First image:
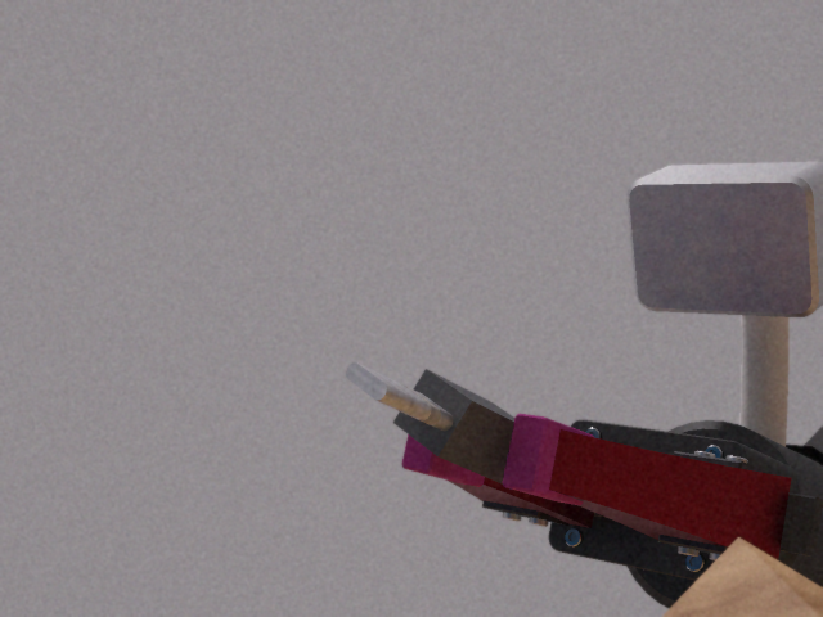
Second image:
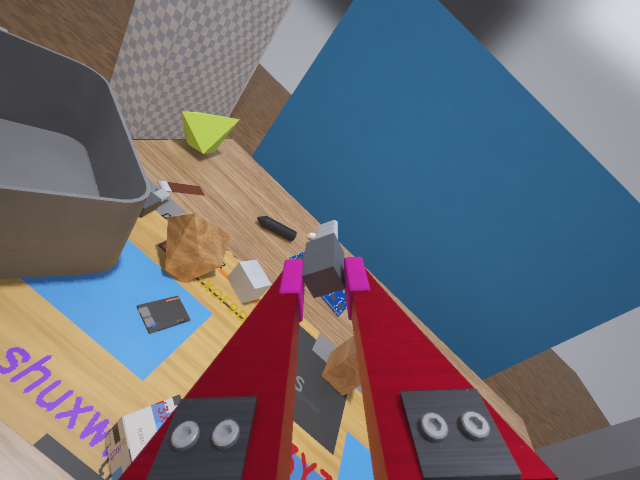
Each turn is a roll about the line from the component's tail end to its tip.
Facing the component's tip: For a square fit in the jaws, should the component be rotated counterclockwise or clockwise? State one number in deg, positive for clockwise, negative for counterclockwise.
-22.1
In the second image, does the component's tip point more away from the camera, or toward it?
Away
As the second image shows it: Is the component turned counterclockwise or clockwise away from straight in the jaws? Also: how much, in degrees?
Counterclockwise, 22.1°
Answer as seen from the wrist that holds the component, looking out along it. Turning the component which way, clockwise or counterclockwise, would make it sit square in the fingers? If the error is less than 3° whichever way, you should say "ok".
Clockwise
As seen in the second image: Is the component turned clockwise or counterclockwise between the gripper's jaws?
Counterclockwise
